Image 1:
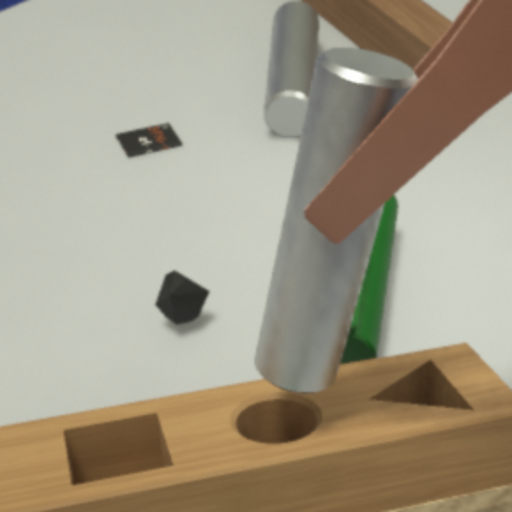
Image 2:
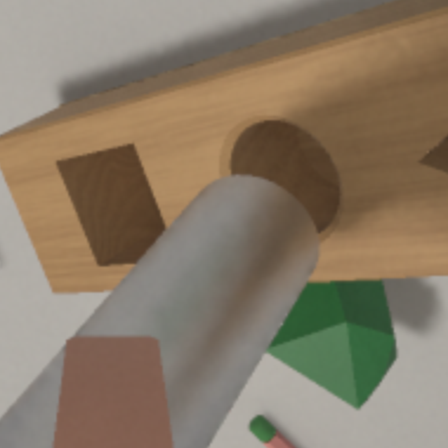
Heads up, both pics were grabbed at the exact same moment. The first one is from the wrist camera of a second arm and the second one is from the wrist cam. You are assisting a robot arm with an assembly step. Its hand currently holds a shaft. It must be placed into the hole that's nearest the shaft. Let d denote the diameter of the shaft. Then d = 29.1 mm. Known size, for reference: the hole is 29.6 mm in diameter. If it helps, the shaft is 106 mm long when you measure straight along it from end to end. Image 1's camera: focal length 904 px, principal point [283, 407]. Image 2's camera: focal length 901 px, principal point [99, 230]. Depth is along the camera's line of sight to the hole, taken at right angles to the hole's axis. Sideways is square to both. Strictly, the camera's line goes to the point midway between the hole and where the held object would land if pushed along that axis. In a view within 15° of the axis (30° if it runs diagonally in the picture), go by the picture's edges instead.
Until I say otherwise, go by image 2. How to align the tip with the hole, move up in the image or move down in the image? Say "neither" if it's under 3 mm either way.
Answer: Up
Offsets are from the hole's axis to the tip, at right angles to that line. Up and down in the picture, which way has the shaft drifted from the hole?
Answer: Down
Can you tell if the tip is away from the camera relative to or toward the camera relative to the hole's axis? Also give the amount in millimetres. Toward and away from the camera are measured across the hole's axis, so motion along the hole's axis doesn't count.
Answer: Toward, 4.6 mm
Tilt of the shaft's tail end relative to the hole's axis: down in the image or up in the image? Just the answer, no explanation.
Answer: Down
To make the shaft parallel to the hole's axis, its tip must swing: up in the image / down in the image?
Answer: Down
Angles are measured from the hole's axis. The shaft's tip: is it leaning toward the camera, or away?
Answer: away
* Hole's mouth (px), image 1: [276, 417]
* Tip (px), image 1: [294, 371]
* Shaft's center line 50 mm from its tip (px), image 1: [325, 242]
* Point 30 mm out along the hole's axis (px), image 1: [272, 344]
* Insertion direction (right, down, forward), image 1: [0.03, 0.84, 0.55]
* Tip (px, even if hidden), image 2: [255, 232]
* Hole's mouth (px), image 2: [278, 183]
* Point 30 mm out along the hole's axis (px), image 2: [199, 238]
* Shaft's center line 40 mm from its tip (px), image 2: [174, 342]
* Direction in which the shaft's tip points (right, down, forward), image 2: [0.49, -0.49, 0.72]
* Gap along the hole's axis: 20.1 mm
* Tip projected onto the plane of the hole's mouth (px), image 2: [305, 195]
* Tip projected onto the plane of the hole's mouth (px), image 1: [296, 419]
